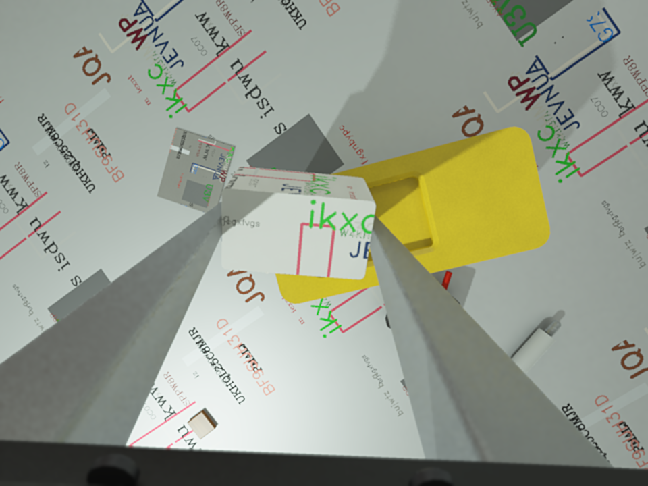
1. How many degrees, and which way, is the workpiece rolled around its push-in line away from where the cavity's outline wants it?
21° clockwise.
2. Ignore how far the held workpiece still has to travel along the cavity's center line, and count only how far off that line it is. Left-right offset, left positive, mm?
28.4 mm
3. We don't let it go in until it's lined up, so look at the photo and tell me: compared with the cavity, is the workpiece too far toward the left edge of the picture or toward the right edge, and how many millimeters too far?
Toward the left edge, 28.4 mm
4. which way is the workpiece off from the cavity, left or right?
left
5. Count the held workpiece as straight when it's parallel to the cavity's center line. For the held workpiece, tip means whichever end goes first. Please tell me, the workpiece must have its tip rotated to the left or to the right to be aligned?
To the right.
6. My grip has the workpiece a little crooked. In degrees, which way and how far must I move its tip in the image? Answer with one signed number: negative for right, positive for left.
-6°
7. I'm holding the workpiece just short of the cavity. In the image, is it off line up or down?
up
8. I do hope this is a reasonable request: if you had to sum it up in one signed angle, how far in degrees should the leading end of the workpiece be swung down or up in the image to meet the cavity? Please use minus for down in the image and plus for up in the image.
-19°
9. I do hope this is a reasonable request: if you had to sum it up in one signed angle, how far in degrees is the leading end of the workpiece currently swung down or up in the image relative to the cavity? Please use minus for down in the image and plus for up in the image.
+19°
